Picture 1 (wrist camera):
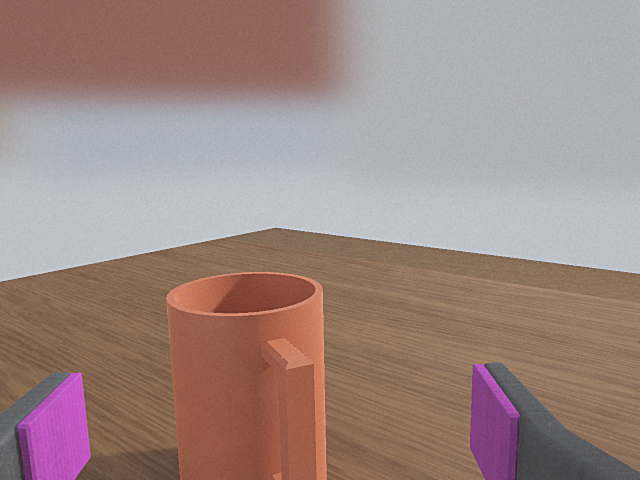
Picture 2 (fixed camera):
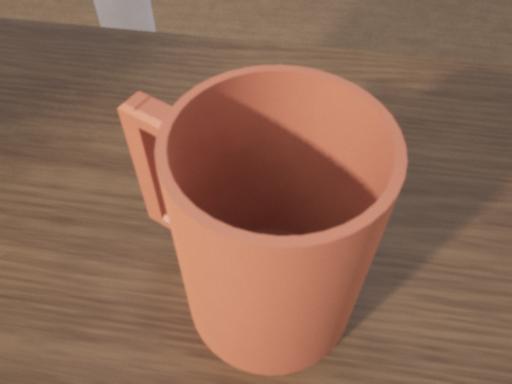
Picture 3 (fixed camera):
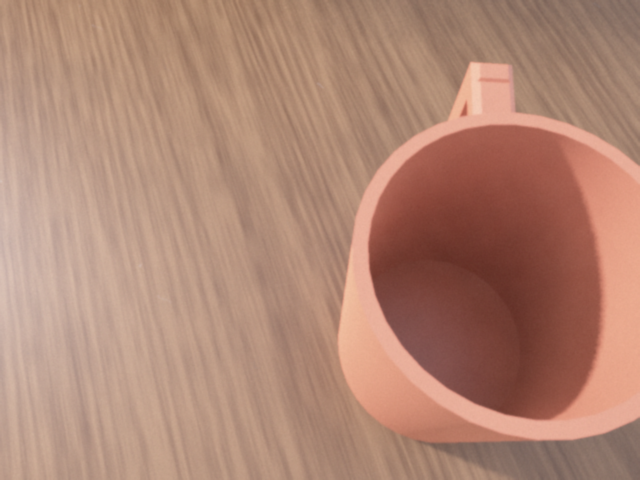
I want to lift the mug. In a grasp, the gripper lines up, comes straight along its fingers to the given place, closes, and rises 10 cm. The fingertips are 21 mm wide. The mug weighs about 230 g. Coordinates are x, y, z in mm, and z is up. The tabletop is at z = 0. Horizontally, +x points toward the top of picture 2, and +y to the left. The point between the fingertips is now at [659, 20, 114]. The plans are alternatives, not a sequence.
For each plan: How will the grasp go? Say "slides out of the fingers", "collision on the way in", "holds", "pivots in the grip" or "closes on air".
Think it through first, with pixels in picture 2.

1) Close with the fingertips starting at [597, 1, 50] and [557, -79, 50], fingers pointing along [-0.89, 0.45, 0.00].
Open fingertips: [98, 155] and [278, 230]
Their height above the table: 50 mm
Way in: a finger hits the mug at [314, 157].
Answer: collision on the way in

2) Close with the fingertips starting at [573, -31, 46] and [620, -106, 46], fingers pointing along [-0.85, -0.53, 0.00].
Open fingertips: [164, 203] and [331, 126]
Their height above the table: 46 mm
Way in: a finger hits the mug at [141, 161].
Answer: collision on the way in
